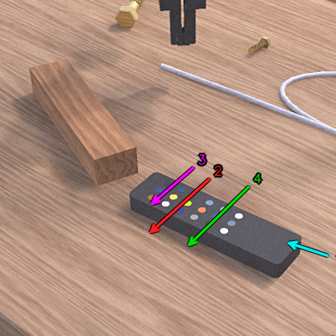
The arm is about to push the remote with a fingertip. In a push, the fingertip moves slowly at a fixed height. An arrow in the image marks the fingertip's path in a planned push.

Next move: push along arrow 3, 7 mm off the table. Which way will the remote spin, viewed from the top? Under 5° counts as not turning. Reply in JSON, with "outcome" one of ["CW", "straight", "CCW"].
{"outcome": "CCW"}
